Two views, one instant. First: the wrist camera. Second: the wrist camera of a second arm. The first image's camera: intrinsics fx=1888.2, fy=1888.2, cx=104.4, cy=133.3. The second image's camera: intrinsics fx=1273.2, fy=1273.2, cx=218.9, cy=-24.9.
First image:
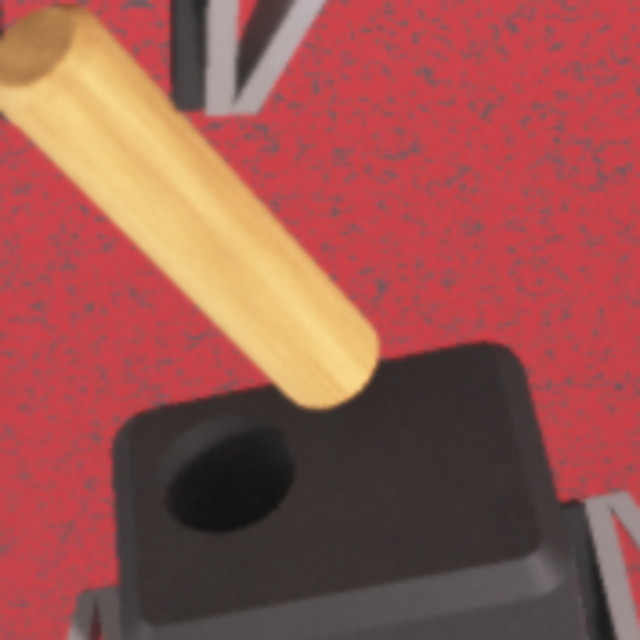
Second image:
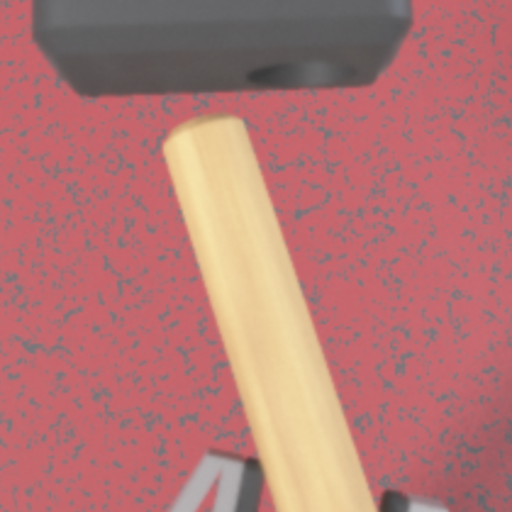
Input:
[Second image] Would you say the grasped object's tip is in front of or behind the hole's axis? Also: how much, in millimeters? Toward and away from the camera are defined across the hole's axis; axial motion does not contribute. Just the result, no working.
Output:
behind, 5.1 mm

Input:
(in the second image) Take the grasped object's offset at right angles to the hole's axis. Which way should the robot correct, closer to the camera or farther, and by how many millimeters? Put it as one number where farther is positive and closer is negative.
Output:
-5.1 mm

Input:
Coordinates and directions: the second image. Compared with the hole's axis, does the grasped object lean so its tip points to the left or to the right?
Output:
left

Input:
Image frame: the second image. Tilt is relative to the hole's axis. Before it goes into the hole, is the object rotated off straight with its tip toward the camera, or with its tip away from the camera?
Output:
It's rotated with its tip away from the camera.

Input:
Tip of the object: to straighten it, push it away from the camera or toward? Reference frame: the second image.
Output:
Toward

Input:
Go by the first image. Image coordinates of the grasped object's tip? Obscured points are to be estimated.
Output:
[334, 365]

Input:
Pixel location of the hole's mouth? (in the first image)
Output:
[225, 472]

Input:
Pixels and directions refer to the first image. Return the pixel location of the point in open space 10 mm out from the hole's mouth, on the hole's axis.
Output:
[195, 393]

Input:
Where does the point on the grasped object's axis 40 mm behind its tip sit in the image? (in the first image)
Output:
[56, 71]

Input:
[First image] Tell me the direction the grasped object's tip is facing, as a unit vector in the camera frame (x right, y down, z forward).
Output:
[0.52, 0.54, 0.66]

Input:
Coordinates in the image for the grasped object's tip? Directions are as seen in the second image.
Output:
[199, 125]

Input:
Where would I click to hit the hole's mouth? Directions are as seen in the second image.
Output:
[301, 74]

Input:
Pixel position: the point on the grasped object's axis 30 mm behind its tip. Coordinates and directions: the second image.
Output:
[301, 433]

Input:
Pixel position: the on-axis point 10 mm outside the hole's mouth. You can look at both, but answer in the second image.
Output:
[306, 180]

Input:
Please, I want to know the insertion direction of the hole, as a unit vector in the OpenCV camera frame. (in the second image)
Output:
[-0.03, -0.96, 0.28]

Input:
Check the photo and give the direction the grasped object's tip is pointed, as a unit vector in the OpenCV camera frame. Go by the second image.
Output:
[-0.31, -0.88, 0.36]

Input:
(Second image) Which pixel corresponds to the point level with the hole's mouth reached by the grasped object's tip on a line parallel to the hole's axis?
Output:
[198, 89]

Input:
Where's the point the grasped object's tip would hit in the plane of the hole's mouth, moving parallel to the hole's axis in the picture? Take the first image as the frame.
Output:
[343, 393]

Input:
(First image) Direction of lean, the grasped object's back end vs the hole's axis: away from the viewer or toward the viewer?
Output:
toward

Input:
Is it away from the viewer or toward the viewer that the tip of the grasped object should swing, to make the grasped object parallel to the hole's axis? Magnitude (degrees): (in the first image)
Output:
toward, 3°

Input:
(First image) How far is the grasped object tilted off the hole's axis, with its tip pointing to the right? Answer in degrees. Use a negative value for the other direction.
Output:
17

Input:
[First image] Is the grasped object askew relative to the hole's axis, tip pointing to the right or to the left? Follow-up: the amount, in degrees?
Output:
right, 17°
